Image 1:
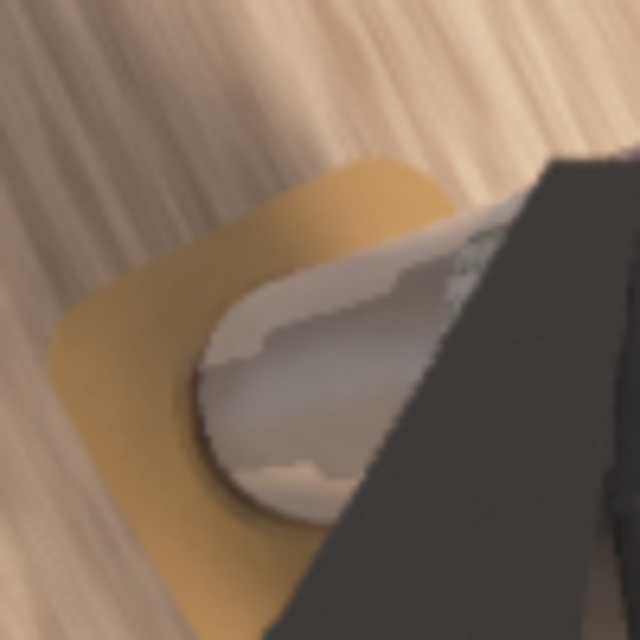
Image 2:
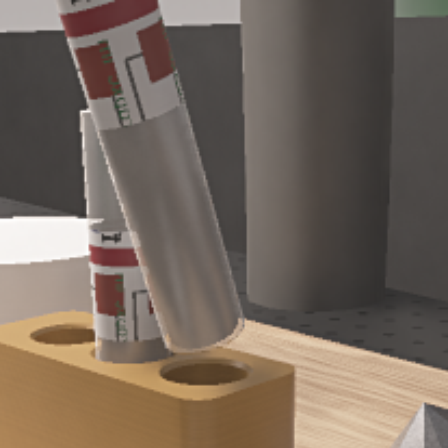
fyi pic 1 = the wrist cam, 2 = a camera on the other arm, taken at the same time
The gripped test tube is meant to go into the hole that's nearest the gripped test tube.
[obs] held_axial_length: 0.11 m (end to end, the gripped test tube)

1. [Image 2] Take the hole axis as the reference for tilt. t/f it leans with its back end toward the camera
true
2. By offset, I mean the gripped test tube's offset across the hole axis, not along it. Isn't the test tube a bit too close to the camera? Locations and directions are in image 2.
Yes
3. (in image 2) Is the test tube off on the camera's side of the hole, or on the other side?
the camera's side
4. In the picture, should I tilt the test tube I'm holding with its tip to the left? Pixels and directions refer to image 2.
Yes
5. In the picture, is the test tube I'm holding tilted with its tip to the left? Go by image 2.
No
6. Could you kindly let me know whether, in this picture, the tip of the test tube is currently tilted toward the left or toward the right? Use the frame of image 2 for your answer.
The tip is tilted toward the right.
